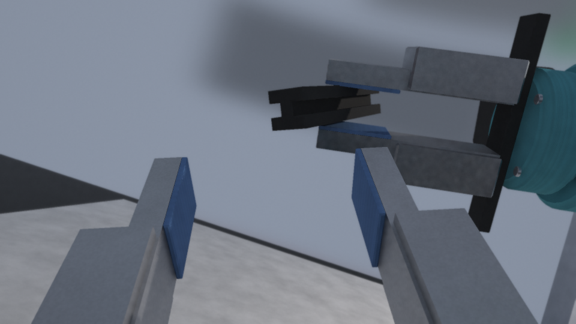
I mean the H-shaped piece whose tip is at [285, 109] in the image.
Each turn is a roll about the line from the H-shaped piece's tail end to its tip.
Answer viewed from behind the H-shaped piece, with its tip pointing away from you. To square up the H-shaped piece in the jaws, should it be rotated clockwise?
no
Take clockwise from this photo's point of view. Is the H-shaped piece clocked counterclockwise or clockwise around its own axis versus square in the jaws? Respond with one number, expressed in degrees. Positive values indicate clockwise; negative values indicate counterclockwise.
-16
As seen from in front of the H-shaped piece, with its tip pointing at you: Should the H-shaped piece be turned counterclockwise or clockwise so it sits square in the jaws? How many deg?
clockwise, 16°
